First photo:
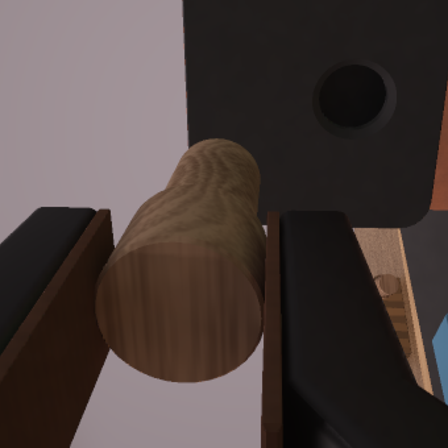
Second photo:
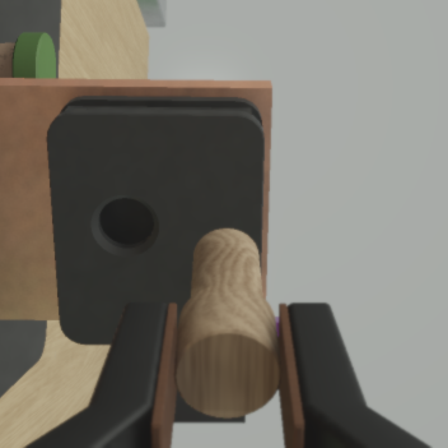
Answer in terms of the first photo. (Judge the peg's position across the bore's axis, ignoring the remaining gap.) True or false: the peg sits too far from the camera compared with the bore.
True
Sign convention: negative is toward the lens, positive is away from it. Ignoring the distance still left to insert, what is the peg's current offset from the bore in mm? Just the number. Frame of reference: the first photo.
3.7
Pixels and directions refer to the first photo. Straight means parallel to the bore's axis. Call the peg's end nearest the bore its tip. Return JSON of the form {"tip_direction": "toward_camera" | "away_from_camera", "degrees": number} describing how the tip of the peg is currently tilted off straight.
{"tip_direction": "away_from_camera", "degrees": 2}
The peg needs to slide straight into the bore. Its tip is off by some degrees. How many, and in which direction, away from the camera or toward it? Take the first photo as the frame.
2 degrees, away from the camera.
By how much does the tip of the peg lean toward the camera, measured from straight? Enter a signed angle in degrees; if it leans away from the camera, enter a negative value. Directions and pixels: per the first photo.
-2°
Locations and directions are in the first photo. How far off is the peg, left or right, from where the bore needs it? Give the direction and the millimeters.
29.4 mm left
